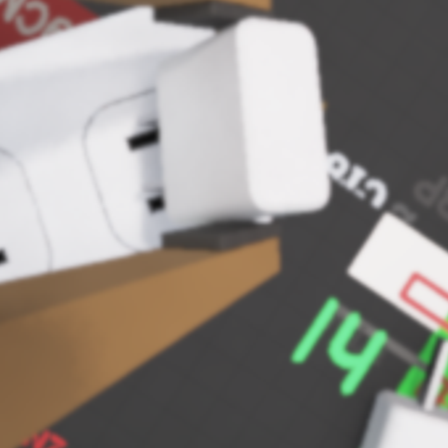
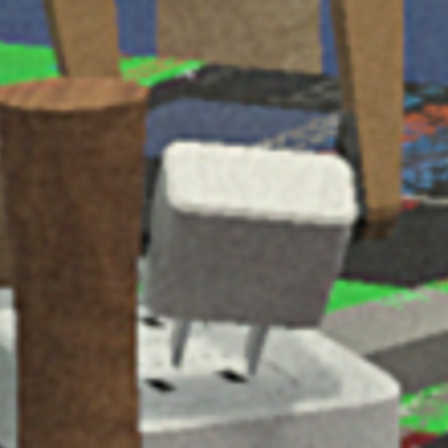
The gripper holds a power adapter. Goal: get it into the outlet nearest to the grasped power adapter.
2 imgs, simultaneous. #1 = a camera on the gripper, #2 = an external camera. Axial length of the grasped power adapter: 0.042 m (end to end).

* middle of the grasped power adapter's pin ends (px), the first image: (151, 155)
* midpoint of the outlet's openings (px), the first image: (156, 169)
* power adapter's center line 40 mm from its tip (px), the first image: (279, 115)
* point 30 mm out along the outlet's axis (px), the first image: (153, 172)
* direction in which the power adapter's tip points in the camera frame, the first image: [-0.60, 0.18, 0.78]
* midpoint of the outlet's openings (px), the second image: (196, 380)
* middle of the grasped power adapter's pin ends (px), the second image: (212, 358)
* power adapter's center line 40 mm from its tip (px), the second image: (258, 188)
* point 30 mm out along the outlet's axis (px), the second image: (193, 205)
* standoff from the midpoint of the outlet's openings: 3.6 mm
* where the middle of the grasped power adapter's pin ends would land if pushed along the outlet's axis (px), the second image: (212, 378)
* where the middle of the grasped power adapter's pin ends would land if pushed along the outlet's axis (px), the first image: (152, 155)
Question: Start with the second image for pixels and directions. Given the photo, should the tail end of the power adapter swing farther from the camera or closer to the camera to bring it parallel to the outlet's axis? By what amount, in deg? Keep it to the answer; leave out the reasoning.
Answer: farther, 31 degrees
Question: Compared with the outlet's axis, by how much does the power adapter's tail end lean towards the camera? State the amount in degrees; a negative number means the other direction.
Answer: 31
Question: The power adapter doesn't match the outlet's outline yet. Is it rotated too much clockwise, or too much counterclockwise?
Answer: It's rotated too much clockwise.
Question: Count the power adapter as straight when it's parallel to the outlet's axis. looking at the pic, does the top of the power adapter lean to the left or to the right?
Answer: right
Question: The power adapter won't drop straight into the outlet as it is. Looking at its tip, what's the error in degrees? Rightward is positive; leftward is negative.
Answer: -11°
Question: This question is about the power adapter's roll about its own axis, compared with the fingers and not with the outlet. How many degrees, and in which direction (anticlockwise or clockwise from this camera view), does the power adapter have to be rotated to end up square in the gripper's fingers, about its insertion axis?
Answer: 3°, anticlockwise
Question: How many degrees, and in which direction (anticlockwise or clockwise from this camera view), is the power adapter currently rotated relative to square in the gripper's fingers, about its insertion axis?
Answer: 3°, clockwise
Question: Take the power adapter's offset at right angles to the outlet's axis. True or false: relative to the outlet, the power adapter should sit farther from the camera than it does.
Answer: False
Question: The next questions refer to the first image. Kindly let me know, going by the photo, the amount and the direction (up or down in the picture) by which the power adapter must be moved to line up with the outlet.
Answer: Down, 2.7 mm
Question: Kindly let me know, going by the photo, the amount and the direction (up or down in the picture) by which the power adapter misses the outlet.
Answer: Up, 2.7 mm
